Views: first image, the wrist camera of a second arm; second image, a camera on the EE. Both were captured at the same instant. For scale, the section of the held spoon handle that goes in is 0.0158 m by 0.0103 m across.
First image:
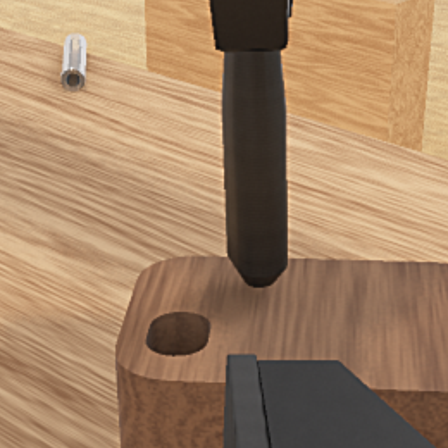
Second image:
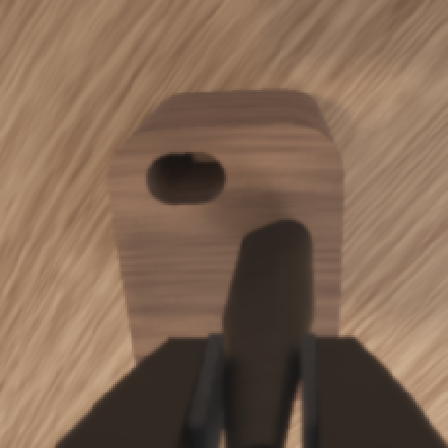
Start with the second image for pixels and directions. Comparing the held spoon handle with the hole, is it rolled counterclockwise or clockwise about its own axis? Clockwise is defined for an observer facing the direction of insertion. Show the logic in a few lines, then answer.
Across its leading end, its midline runs from [256, 247] to [296, 231]
Matched to the hole, that would run from [254, 239] to [298, 239]
So it's rolled about 22° counterclockwise
Final answer: Counterclockwise

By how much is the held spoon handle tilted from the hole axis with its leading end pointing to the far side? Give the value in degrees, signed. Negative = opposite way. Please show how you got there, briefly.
If it were straight, the held spoon handle would be seen about 23° from end-on
It's seen about 21° from end-on
Its tail end leans 23 - 21 = 2° to the near side, so its leading end points to the far side
Final answer: 2

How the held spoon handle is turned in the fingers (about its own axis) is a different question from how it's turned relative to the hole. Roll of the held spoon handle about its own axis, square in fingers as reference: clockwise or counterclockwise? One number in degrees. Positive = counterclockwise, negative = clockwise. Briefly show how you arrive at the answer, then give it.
Across its leading end, its midline runs from [256, 247] to [296, 231]
Square in the fingers, that would run from [254, 239] to [298, 239]
So it's rolled about 22° counterclockwise
Final answer: 22

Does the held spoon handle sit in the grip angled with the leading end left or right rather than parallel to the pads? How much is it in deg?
0 deg

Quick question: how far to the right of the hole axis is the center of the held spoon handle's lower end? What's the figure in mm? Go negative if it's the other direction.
21.5

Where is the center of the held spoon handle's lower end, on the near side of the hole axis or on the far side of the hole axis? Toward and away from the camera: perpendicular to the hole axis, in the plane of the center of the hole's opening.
Far side

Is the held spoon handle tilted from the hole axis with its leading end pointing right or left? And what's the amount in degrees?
3 deg right

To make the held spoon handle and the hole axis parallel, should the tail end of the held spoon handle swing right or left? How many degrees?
3 deg right
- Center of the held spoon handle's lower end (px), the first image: [257, 276]
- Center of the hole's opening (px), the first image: [178, 333]
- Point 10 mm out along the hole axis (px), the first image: [177, 286]
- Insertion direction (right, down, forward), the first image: [0.04, 0.83, 0.56]
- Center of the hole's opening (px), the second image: [185, 178]
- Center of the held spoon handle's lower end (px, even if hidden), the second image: [276, 239]
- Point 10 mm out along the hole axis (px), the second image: [179, 193]
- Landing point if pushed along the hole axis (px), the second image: [276, 234]
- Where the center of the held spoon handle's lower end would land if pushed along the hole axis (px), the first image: [257, 289]

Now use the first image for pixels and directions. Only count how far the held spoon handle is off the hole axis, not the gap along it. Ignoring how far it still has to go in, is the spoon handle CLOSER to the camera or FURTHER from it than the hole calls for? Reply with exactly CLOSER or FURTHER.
FURTHER
